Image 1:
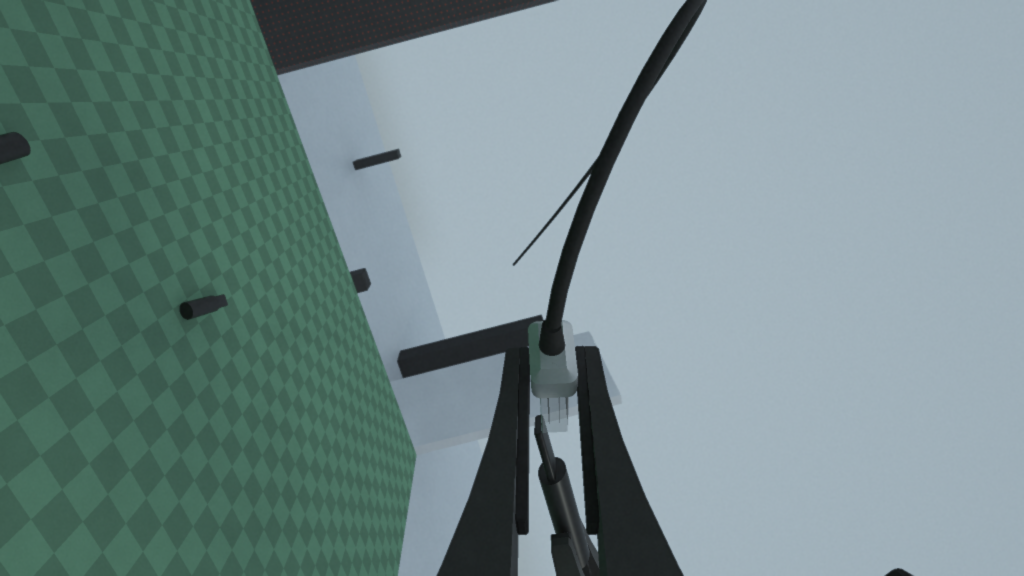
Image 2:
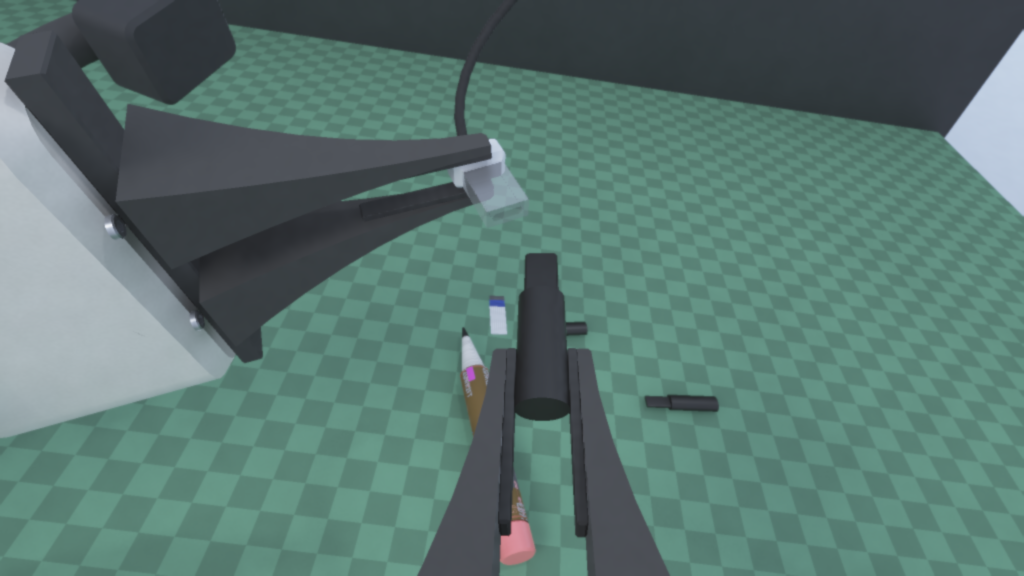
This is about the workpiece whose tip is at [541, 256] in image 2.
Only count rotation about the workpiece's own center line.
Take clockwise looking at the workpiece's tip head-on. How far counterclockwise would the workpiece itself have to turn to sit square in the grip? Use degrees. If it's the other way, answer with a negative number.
0
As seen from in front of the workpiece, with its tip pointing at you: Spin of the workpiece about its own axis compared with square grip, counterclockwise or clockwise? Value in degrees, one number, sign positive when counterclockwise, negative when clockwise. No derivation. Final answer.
0
